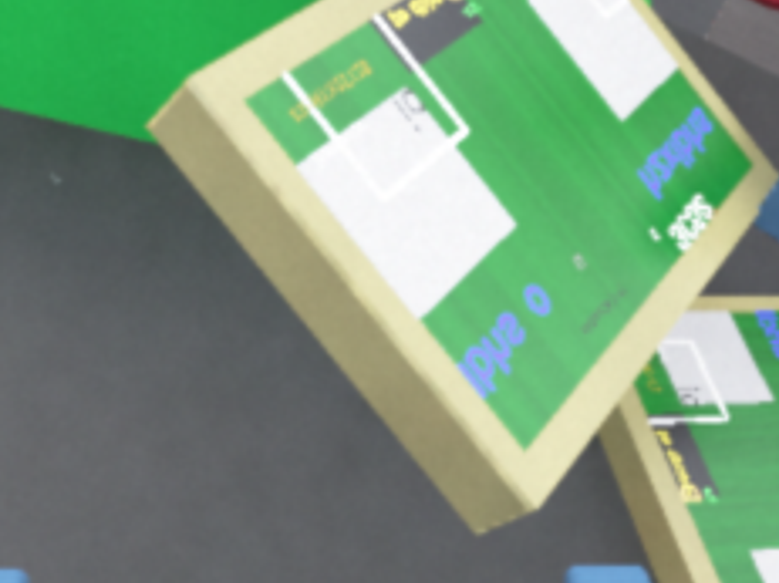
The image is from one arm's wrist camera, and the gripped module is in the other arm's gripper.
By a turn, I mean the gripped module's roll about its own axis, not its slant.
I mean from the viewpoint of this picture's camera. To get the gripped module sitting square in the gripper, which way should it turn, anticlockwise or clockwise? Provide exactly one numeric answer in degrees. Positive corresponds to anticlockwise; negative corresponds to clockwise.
23
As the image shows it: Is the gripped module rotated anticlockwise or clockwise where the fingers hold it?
Clockwise
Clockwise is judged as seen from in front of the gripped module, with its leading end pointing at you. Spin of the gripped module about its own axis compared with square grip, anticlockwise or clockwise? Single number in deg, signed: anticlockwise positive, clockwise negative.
-23
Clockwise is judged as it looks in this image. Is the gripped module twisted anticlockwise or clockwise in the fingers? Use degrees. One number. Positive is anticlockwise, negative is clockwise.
-23
